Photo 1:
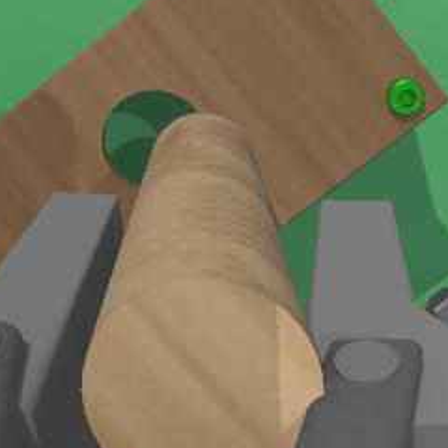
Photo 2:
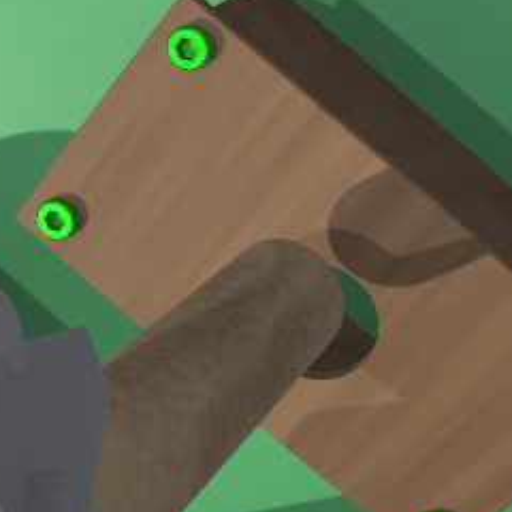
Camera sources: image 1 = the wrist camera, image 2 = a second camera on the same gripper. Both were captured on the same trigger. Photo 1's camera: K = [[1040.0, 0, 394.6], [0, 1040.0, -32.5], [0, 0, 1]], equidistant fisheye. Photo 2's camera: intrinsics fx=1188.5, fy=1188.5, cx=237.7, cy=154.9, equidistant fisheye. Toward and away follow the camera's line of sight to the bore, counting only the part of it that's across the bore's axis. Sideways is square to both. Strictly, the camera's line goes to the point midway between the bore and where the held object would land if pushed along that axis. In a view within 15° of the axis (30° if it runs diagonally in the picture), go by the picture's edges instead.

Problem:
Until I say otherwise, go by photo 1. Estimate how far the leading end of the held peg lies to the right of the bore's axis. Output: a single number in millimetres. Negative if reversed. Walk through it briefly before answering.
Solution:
Leading end at (202, 164), bore at (155, 143)
Gap along the axis ≈ 11.7 mm
Pushed straight in, it lands at (206, 144)
Its miss has a component of 49.8 px to the right
Scale that way ≈ 6.01 px/mm
Offset = 49.8 / 6.01 = 8.3 mm
So: 8.3
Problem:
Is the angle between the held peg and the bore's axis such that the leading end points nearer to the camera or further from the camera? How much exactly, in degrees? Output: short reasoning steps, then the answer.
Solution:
Leading end at (202, 164)
50 mm back along its center line: (202, 240)
If it were straight, that would be at (177, 295)
The difference has a component of 57.4 px nearer to the camera
At about 8.36 px/mm, that's 57.4 / 8.36 = 6.9 mm
Its rear end leans asin(6.9 / 50) = 8° that way, so its leading end points further from the camera
So: 8 degrees further
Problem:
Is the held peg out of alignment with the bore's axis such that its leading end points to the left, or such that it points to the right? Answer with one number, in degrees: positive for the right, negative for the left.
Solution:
-1
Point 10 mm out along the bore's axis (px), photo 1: (148, 160)
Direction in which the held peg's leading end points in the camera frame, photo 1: [-0.18, 0.02, 0.98]
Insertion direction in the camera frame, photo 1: [-0.12, -0.10, 0.99]
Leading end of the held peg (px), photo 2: (284, 298)
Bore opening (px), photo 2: (315, 322)
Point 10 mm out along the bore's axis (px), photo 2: (300, 353)
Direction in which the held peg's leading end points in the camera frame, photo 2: [0.39, -0.24, 0.89]
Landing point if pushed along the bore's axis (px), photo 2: (303, 266)
